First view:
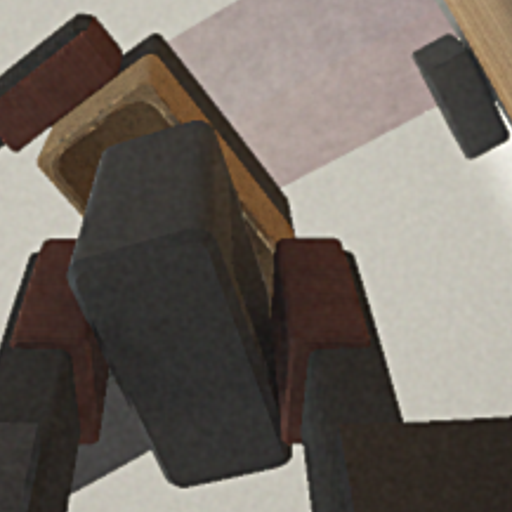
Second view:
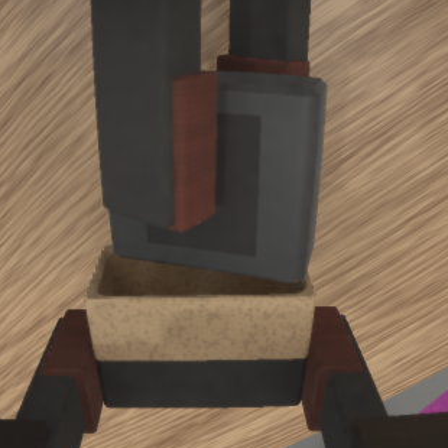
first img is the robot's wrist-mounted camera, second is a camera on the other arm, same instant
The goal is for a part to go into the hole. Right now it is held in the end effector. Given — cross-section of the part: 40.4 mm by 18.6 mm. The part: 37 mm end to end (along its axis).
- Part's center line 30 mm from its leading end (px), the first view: [189, 349]
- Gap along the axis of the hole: 2.9 mm
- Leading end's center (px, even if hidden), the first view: [193, 238]
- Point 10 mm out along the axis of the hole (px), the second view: [199, 224]
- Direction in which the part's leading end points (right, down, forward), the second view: [0.01, 0.82, 0.57]
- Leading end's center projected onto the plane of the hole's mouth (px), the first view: [194, 230]
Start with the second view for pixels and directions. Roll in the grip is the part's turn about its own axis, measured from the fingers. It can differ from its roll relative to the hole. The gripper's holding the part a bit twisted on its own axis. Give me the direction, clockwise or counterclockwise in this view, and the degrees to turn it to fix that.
Clockwise, 18°
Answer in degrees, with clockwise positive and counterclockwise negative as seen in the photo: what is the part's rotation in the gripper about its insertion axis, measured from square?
-18°
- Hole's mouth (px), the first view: [173, 223]
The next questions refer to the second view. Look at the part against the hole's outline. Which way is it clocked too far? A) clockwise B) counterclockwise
A
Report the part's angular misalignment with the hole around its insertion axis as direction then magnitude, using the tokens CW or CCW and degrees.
CW 18
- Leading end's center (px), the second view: [214, 251]
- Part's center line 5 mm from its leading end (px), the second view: [214, 229]
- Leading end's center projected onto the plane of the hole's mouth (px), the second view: [214, 263]
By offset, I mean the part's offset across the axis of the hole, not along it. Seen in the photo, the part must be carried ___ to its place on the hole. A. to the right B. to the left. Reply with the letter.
B
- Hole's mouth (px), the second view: [200, 267]
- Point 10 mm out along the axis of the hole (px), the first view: [171, 253]
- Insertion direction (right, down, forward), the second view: [0.01, 0.82, 0.57]
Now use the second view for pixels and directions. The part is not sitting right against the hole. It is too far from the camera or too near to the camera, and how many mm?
Too far from the camera, by 2.0 mm.
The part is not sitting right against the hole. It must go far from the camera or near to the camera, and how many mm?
Near to the camera, by 2.0 mm.
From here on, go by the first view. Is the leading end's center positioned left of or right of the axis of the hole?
Right
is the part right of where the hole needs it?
yes
